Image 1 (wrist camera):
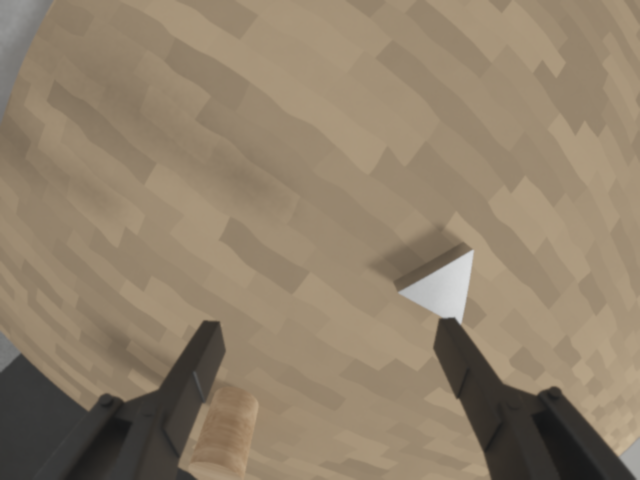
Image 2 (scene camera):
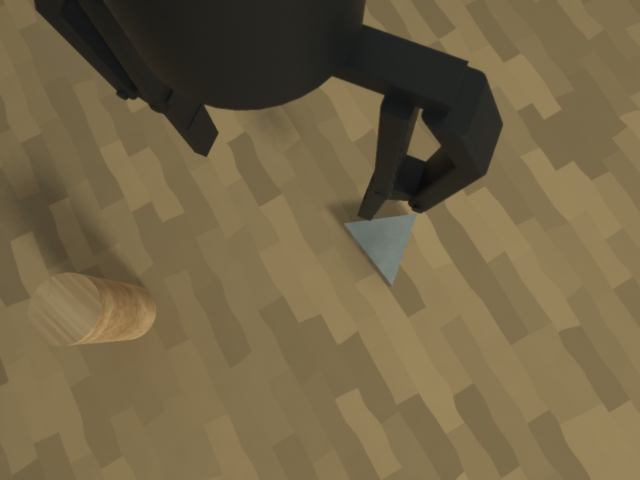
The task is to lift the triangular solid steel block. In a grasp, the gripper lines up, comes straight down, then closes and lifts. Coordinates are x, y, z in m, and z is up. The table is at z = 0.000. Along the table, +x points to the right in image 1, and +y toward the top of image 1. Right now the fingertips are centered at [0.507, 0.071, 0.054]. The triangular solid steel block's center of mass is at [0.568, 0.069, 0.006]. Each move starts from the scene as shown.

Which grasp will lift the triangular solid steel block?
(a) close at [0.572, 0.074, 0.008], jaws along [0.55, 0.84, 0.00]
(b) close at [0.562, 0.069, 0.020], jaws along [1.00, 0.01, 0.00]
(a)

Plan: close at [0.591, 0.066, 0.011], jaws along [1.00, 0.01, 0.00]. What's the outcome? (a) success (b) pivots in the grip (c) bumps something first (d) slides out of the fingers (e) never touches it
c

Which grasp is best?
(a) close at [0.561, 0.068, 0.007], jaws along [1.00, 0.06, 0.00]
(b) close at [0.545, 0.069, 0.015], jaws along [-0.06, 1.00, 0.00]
(a)

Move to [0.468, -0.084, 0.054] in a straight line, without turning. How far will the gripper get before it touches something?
About 0.081 m

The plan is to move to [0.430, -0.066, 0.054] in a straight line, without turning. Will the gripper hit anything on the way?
No

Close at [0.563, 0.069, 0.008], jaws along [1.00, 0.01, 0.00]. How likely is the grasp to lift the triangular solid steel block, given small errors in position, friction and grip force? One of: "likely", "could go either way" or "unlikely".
likely
